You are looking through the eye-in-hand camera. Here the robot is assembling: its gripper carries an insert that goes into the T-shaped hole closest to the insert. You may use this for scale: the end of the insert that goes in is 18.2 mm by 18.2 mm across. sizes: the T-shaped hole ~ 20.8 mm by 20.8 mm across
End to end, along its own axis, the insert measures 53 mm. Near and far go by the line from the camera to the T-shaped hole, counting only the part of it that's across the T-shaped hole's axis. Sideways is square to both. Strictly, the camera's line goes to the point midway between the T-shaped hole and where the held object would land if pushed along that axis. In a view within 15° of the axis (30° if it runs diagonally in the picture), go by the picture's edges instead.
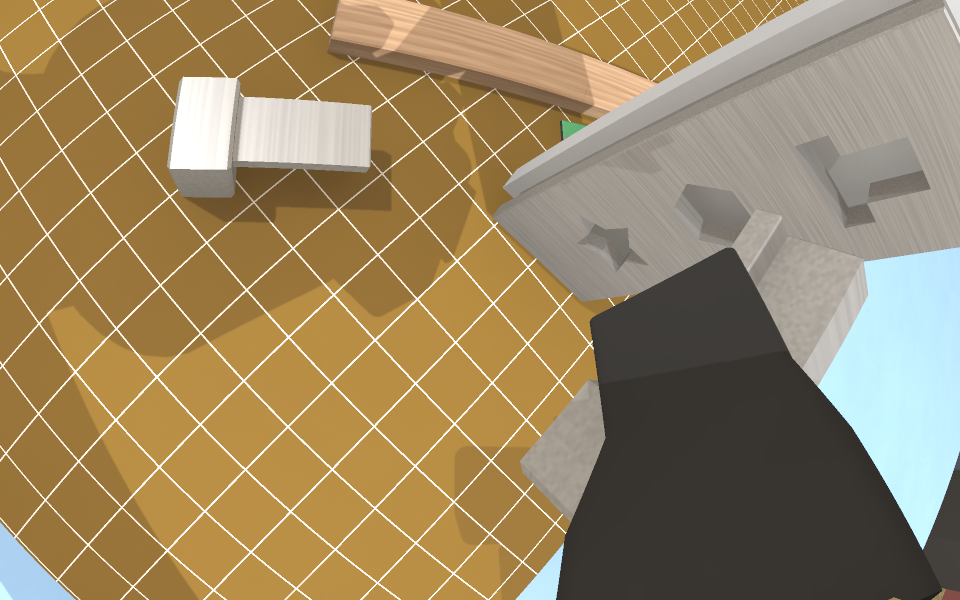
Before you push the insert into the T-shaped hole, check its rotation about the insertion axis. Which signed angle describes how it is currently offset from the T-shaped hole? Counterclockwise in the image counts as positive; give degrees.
-18°
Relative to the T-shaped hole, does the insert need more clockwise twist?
No.
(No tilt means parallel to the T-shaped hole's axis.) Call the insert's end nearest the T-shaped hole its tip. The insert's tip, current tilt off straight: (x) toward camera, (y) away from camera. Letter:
x
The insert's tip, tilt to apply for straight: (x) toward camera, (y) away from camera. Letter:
y
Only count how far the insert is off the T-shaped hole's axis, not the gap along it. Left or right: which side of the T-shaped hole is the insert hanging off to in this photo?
left
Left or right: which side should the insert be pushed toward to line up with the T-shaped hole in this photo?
right
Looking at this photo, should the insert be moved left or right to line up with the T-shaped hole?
It should be moved right.
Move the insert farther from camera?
No
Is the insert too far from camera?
Yes
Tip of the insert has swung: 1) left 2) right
2
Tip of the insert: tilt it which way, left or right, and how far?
12° to the left
